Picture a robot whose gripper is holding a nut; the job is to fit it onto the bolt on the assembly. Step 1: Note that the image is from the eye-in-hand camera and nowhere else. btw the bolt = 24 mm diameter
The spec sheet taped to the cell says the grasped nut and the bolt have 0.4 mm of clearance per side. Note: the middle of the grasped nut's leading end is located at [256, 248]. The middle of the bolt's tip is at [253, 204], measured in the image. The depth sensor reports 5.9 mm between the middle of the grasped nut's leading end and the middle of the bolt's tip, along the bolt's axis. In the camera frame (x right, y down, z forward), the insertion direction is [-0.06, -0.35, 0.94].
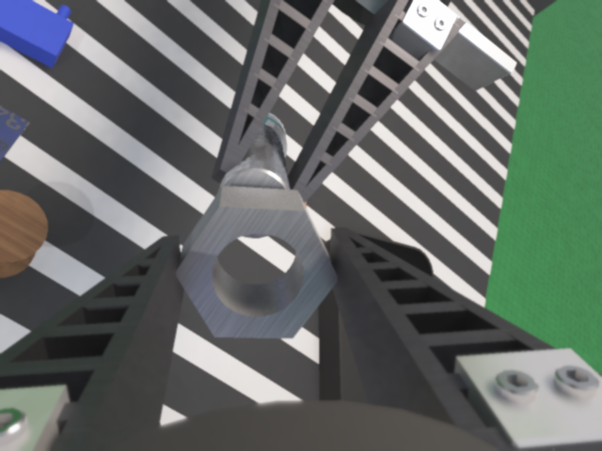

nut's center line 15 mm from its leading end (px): [257, 268]
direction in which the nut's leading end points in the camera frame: [-0.10, -0.34, 0.93]
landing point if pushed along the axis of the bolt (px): [256, 240]
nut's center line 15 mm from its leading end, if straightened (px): [255, 268]

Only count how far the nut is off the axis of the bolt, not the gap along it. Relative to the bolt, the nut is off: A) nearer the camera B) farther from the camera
B

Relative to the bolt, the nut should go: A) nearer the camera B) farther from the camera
A

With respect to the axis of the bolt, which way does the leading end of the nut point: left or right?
left

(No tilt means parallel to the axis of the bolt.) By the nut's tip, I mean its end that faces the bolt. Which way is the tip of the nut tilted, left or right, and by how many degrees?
Left, 3 degrees
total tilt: 3 deg
